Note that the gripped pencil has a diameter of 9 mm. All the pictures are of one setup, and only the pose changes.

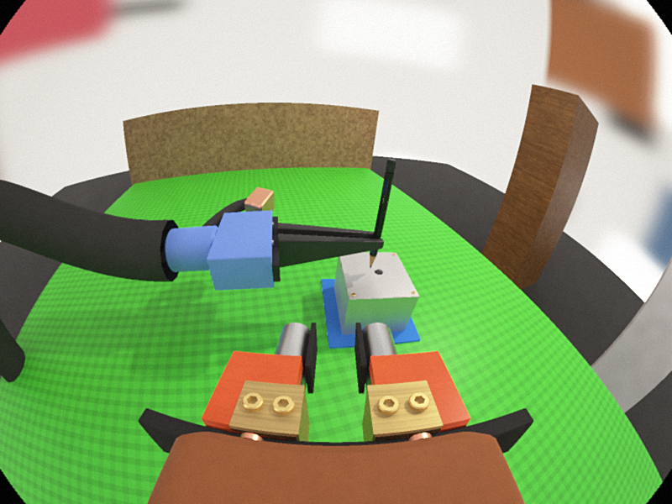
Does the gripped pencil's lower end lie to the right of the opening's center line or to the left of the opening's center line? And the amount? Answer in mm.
Left, 10.5 mm

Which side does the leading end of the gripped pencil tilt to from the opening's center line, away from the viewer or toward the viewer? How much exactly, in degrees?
0°

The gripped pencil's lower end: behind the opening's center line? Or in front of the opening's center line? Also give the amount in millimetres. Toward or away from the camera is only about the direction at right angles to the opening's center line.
In front, 5.8 mm
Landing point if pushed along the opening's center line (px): (369, 272)

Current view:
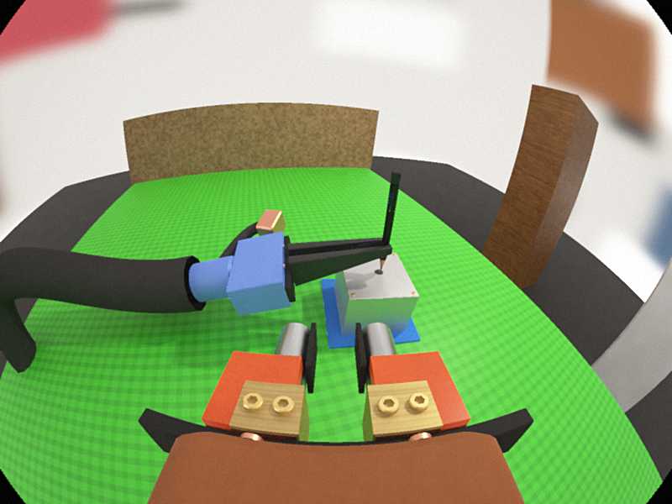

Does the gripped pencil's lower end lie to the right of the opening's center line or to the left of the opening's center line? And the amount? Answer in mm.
Right, 1.8 mm

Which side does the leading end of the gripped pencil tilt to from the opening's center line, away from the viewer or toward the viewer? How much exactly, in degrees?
Away, 10°

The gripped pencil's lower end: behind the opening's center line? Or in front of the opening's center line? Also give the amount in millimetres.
Behind, 3.2 mm
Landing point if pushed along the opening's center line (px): (380, 270)

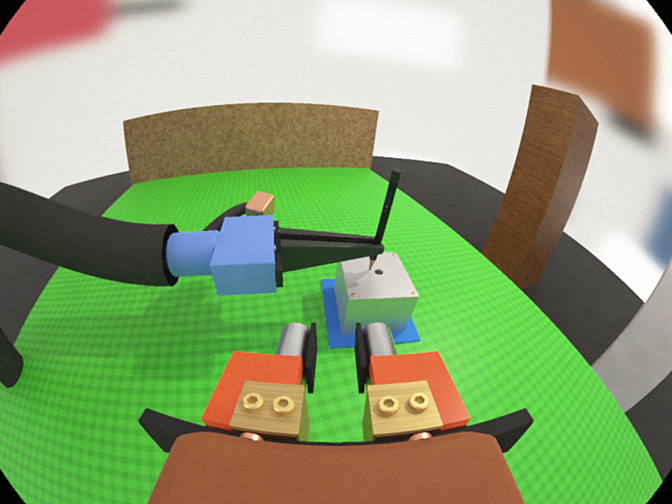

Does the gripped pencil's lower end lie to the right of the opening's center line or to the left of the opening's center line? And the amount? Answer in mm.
Left, 10.9 mm

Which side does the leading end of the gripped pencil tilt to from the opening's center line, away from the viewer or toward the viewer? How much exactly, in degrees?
Away, 6°
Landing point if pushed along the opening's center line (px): (369, 270)
